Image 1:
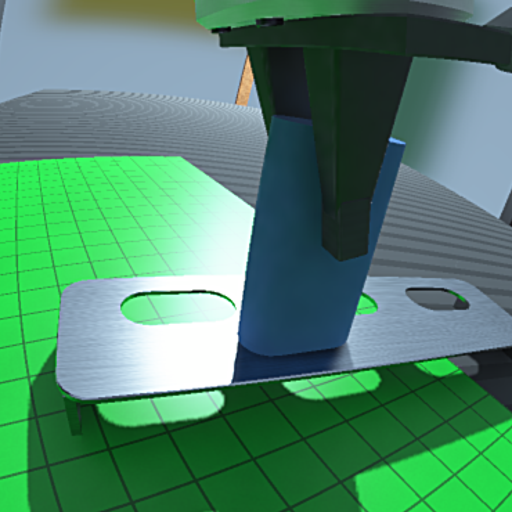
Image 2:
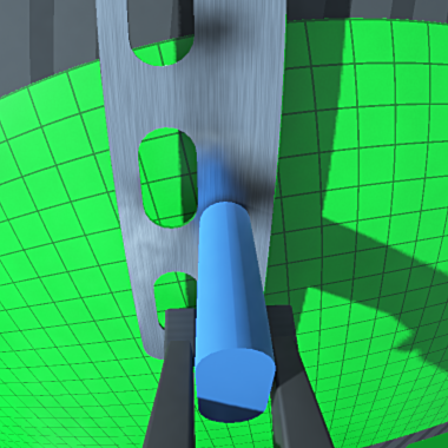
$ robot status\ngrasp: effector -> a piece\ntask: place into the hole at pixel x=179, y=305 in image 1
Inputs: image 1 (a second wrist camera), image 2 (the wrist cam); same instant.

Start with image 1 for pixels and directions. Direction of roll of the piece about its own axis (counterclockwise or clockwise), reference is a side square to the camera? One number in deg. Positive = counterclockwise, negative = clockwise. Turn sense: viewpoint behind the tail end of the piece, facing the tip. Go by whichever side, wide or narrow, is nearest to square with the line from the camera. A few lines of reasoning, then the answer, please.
Across its tip, its midline runs from (239, 340) to (343, 328)
Square to the camera, that would run from (237, 321) to (351, 346)
So it's rolled about 32° counterclockwise
=> 32

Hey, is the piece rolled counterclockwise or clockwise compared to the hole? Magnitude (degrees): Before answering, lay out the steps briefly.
Across its tip, its midline runs from (239, 340) to (343, 328)
Matched to the hole, that would run from (238, 339) to (343, 328)
So it's rolled about 1° counterclockwise
=> counterclockwise, 1 deg

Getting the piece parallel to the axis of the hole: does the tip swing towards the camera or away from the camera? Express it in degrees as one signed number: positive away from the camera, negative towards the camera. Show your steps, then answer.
If it were straight, the piece would be seen about 57° from end-on
It's seen about 57° from end-on
Its tail end leans 57 - 57 = 0°
=> 0

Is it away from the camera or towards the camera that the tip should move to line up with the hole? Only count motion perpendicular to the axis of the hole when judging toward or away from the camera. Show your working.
Image 1: tip at (294, 333), hole at (179, 305)
Image 2: tip at (224, 244), hole at (178, 306)
Let g be the gap along the axis, d the offset away from image 1's camera, and s the offset to the right in image 1
s ≈ 38.0 mm
In image 1 it looks -5.5 mm out along the axis: 0.84 g + 0.53 d - 0.09 s = -5.5
In image 2 it looks 16.5 mm across the axis (right is positive): -0.96 d + 0.29 s = 16.5
Solving: g = 1.1 mm, d = -5.7 mm
=> away
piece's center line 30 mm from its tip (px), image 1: (314, 246)
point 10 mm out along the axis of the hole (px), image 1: (182, 278)
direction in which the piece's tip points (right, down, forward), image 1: [-0.22, 0.82, 0.53]
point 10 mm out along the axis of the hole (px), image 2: (177, 322)
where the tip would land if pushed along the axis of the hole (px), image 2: (224, 243)
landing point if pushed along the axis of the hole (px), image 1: (293, 336)

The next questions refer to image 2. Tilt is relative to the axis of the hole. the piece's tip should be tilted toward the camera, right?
no

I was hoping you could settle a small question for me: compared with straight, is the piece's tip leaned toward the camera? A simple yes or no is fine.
Yes
